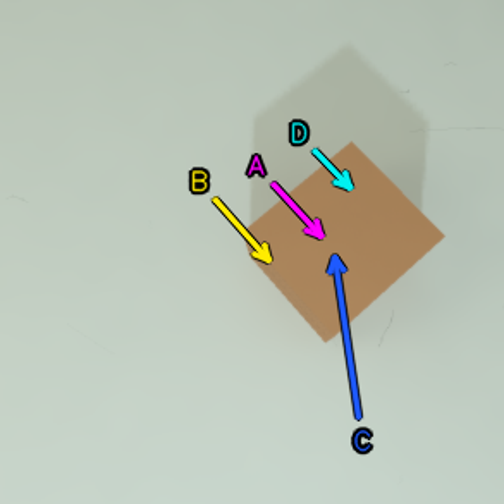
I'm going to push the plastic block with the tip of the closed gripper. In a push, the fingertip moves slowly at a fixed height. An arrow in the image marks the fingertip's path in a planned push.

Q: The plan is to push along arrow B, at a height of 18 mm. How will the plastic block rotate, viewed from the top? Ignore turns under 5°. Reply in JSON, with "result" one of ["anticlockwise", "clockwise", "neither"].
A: {"result": "anticlockwise"}
